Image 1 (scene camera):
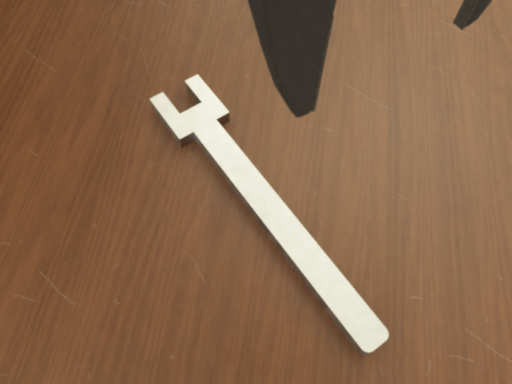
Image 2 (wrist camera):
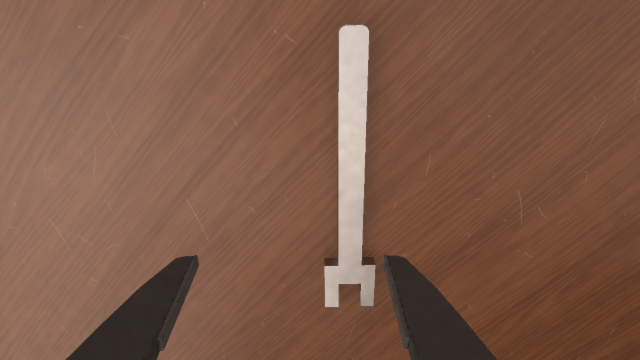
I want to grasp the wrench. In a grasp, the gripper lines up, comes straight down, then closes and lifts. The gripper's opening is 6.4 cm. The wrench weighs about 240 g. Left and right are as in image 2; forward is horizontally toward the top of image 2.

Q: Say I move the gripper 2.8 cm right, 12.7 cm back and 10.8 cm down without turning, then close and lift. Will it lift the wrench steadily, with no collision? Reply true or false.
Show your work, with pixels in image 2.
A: Open fingertips: [298, 312] and [385, 311]
Their height above the table: 0.6 cm
Way in: clear.
Between the pads: nothing. They close 0.6 cm to the side of it.
Answer: false

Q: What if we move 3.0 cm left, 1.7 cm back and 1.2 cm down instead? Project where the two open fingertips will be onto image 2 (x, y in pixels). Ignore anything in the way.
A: [134, 277] and [297, 277]

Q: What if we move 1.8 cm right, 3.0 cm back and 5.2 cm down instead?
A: [269, 245] and [398, 244]
